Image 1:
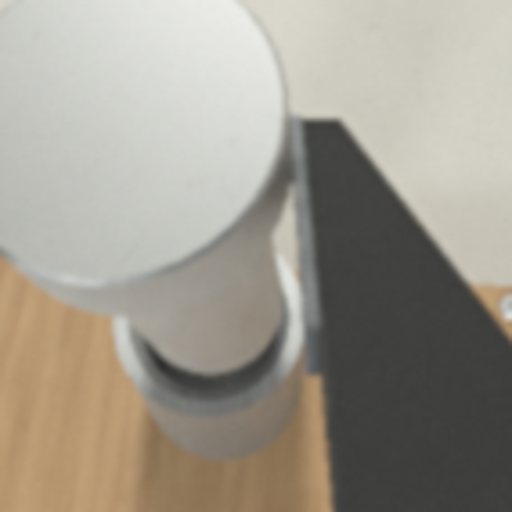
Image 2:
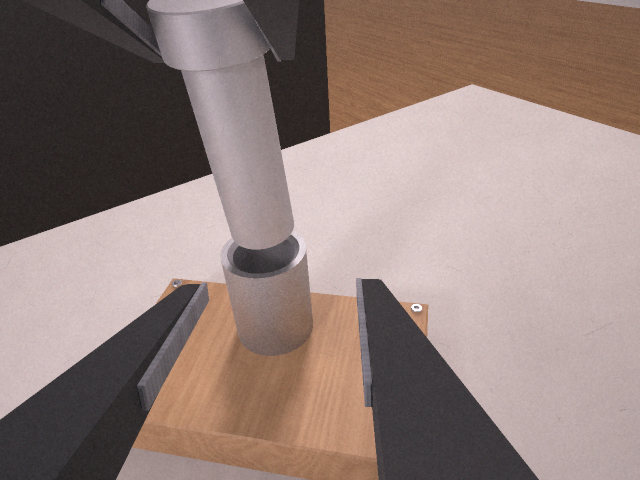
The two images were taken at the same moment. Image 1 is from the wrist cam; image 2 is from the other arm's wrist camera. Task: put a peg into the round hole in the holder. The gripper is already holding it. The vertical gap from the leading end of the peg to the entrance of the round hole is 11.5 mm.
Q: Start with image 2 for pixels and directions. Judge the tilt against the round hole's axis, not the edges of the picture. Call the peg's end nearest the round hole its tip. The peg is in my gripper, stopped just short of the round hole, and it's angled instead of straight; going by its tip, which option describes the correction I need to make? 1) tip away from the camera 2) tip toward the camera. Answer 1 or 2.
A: 2
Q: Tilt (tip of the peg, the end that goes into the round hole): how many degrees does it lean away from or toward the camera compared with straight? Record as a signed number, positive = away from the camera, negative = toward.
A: 5°
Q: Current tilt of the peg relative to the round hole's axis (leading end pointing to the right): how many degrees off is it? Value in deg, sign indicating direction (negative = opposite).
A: 4
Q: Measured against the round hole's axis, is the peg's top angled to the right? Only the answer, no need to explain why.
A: No
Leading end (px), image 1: (210, 297)
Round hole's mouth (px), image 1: (208, 316)
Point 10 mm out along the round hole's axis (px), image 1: (204, 300)
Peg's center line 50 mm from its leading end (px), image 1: (168, 217)
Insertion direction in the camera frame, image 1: [0.06, 0.55, 0.84]
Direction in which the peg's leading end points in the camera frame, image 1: [0.10, 0.46, 0.88]
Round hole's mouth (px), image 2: (263, 250)
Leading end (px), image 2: (262, 227)
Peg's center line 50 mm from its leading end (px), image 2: (235, 113)
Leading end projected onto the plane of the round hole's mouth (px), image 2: (266, 250)
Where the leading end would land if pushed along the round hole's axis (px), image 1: (215, 316)
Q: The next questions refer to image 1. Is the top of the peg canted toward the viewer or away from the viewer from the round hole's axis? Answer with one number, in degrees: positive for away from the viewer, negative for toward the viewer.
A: -5
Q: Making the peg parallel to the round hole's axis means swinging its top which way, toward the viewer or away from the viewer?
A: Away
